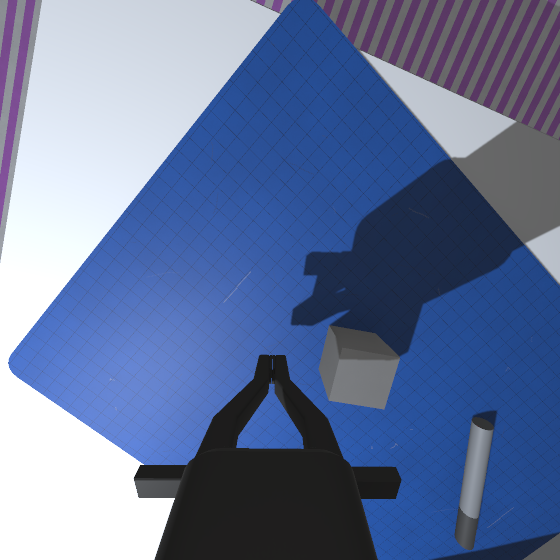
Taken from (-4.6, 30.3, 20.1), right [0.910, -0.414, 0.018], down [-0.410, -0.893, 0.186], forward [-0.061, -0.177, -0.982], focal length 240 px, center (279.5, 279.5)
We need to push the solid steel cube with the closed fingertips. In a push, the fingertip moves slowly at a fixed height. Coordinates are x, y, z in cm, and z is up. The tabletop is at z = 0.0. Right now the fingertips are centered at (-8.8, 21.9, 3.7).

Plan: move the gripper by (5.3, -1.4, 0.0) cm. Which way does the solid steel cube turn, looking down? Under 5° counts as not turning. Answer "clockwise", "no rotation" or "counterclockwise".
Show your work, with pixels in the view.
The push goes from (272, 362) to (345, 351).
In the view, it goes mostly right.
The center of mass is at (354, 363). Projected to the push's height, it's at (360, 374).
The push's line passes above the center of mass.
Pushing right, above the center of mass, turns it clockwise.
Answer: clockwise

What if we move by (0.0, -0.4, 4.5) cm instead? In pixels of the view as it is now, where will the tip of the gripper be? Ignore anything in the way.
(274, 410)

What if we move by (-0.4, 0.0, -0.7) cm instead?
(267, 359)
